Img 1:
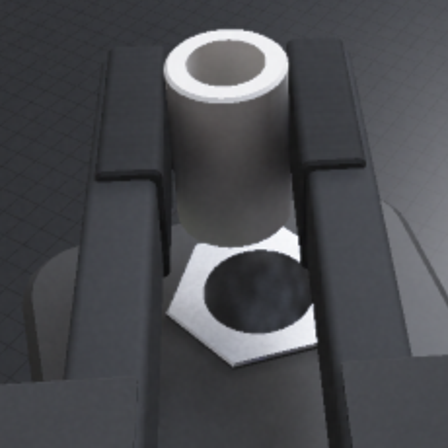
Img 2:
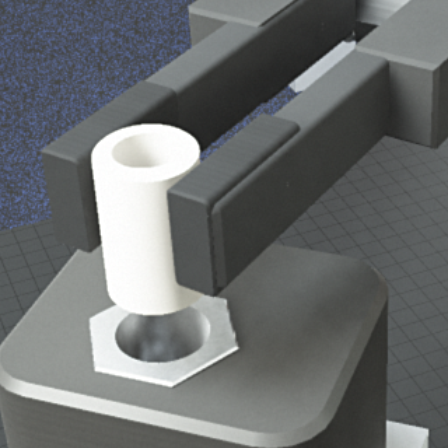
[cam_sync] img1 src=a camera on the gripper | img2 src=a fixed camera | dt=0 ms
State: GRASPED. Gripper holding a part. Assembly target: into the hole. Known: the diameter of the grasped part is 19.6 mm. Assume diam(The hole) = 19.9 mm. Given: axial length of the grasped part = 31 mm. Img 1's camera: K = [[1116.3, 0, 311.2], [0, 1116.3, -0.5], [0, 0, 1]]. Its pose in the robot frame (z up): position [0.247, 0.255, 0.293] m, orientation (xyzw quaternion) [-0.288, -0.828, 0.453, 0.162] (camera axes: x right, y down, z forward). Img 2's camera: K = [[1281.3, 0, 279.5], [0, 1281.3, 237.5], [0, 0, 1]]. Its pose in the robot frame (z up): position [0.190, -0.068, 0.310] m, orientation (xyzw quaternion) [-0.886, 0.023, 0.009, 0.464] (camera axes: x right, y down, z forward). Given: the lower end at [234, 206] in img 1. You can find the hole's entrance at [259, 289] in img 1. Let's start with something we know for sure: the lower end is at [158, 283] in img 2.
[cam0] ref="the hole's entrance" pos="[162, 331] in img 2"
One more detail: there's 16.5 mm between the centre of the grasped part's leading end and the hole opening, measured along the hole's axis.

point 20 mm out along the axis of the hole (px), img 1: [257, 206]
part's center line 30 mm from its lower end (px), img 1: [226, 65]
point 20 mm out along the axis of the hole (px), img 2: [153, 253]
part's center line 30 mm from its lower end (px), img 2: [145, 153]
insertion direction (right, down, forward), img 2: [0.04, 0.82, 0.57]
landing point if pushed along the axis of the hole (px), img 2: [165, 348]
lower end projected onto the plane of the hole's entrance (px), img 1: [237, 274]
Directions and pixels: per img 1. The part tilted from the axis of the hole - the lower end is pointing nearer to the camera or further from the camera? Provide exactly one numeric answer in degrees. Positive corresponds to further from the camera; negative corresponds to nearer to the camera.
0
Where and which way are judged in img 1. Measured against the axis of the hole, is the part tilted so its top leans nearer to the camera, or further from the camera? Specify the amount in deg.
0 degrees
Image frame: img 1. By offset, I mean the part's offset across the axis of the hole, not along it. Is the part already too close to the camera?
No
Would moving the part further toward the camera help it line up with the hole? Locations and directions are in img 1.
Yes
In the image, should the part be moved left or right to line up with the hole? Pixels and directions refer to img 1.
Right
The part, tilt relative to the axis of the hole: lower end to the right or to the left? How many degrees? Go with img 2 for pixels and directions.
left, 1 degree
